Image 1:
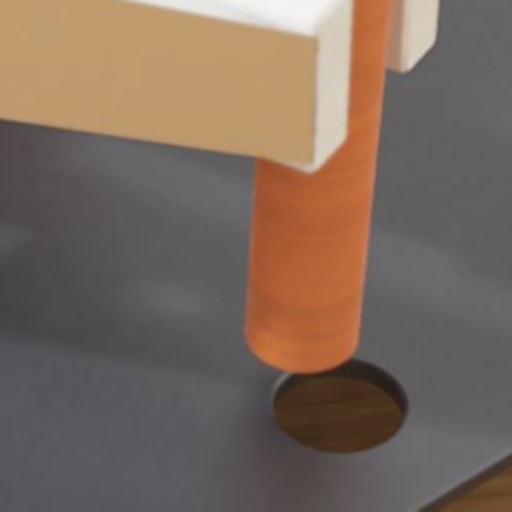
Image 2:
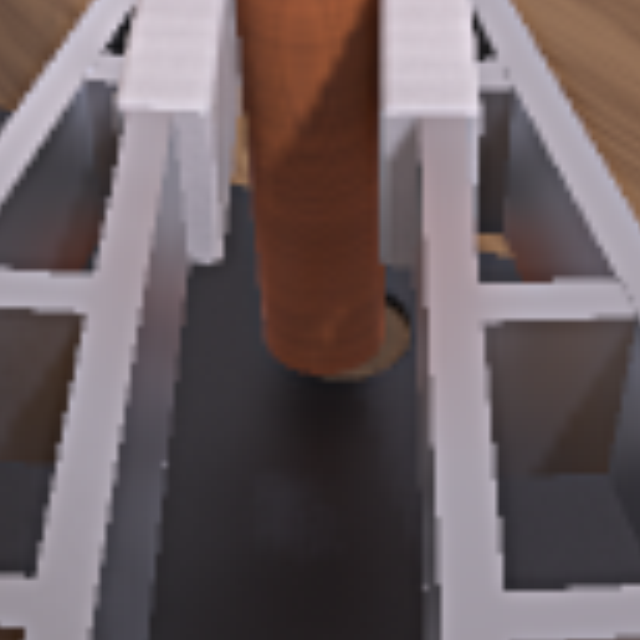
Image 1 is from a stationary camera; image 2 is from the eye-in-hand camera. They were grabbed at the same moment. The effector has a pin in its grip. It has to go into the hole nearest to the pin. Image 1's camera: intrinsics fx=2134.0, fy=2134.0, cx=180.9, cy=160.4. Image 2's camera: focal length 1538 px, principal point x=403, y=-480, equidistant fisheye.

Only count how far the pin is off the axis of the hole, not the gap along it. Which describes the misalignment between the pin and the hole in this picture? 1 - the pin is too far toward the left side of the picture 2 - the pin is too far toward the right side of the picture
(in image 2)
1
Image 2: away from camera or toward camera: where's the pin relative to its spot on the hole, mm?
toward camera, 5.4 mm
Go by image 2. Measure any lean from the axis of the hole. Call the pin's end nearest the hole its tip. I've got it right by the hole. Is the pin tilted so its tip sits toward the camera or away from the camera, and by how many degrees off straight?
Tip toward the camera, 2°
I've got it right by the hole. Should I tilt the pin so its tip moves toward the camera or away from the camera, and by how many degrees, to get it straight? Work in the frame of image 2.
Tip away from the camera, 2°
